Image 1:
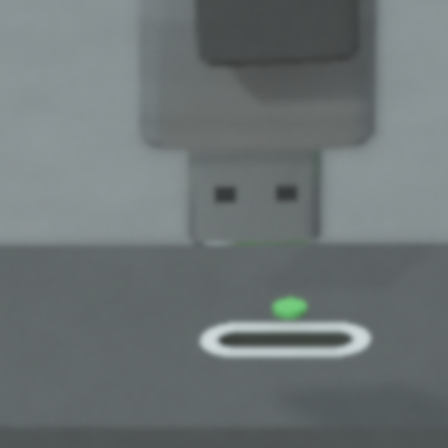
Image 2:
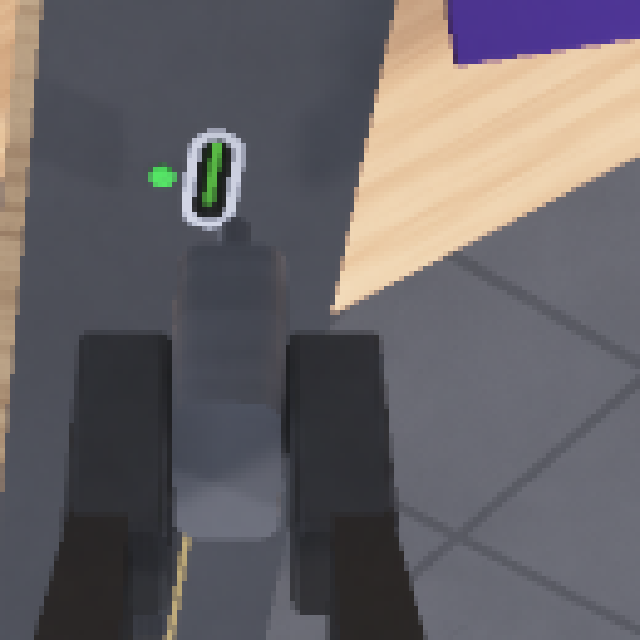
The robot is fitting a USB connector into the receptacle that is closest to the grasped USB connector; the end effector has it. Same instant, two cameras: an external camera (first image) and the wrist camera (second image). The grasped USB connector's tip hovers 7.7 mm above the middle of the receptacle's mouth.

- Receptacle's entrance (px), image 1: (285, 340)
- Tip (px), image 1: (254, 238)
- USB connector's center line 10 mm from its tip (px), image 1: (255, 81)
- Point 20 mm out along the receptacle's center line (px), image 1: (273, 35)
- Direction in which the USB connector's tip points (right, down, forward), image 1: [0.00, 0.96, 0.28]
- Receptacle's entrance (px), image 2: (212, 179)
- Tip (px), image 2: (235, 256)
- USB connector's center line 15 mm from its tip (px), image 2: (230, 383)
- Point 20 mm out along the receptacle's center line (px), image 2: (211, 347)
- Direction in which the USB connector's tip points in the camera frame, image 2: [0.03, -0.53, 0.85]
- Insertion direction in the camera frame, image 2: [0.00, -0.57, 0.82]
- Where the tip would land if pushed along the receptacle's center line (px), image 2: (235, 195)
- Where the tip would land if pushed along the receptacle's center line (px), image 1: (259, 354)

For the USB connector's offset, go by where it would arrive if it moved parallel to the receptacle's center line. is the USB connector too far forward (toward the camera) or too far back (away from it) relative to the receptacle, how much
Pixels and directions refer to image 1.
too far forward, 2 mm

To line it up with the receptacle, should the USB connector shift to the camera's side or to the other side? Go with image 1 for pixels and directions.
the other side

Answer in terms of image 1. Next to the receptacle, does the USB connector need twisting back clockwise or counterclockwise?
clockwise

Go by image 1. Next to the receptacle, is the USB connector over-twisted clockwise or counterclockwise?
counterclockwise
